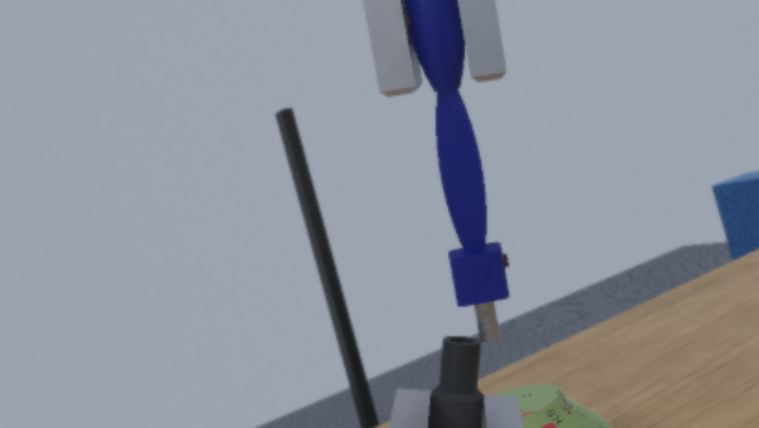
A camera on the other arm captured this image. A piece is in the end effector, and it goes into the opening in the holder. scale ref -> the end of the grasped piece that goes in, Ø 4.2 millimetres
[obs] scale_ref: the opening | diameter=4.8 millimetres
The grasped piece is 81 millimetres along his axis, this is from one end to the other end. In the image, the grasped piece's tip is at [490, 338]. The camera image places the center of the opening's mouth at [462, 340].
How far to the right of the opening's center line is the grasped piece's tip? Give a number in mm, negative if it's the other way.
+5.7
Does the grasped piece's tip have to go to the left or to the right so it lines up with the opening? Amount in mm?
Left, 5.7 mm
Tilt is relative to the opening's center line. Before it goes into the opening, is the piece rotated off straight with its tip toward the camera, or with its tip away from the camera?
It's rotated with its tip away from the camera.
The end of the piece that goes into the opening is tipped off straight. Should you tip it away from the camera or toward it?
toward
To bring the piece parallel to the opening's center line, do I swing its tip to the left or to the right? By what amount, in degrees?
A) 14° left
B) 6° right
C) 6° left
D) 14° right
A
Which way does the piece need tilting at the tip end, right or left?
Left
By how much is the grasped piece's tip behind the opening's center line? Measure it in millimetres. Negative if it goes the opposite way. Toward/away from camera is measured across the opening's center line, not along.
+0.2
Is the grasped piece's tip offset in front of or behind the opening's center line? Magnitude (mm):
Behind, 0.2 mm
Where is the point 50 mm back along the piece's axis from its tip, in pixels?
[448, 98]
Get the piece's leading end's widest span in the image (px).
20 px
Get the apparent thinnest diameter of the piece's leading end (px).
7 px
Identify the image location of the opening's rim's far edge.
[462, 337]
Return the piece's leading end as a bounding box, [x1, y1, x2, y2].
[480, 334, 500, 342]
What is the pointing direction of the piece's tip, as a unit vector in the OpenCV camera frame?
[0.16, 0.98, 0.13]
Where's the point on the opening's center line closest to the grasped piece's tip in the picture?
[462, 336]
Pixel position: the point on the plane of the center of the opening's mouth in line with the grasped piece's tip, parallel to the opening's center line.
[489, 342]
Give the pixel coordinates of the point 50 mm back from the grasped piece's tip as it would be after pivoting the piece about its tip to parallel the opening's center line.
[511, 96]
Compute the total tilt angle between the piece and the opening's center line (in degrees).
17°
